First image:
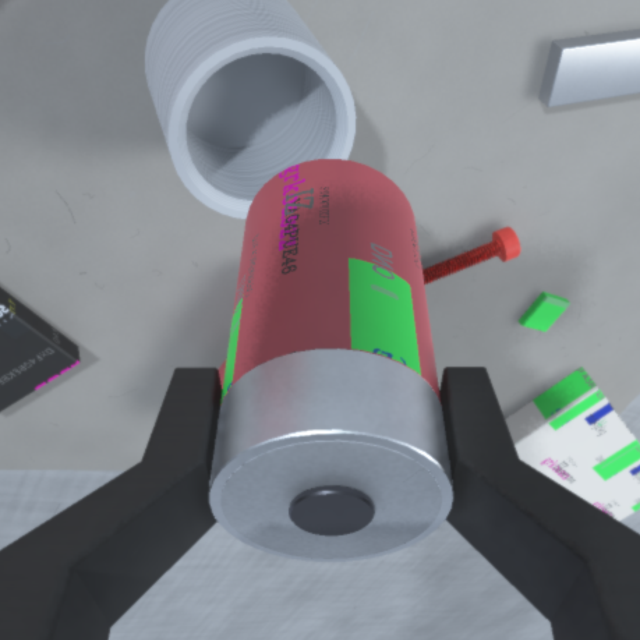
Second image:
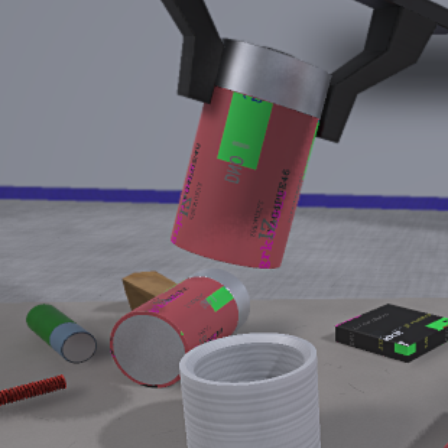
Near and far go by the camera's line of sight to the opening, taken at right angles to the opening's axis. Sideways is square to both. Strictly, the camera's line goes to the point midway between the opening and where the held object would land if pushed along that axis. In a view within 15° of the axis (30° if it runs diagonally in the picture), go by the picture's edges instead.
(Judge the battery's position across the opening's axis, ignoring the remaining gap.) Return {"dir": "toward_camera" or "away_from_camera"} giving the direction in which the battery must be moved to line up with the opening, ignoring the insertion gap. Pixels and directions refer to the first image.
{"dir": "toward_camera"}

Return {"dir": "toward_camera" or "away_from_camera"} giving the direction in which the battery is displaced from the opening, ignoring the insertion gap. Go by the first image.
{"dir": "away_from_camera"}

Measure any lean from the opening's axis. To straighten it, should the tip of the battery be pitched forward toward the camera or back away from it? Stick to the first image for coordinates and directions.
The tip should be pitched forward toward the camera.

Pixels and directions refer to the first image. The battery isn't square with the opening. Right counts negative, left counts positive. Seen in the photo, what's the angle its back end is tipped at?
16.4°

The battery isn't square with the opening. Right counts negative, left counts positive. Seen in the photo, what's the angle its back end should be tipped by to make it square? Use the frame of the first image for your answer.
-16.4°

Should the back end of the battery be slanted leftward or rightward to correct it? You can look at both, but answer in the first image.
It should be slanted rightward.

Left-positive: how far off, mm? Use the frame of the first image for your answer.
-2.5 mm

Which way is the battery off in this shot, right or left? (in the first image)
It's off to the right.

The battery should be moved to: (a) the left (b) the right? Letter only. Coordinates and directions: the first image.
a
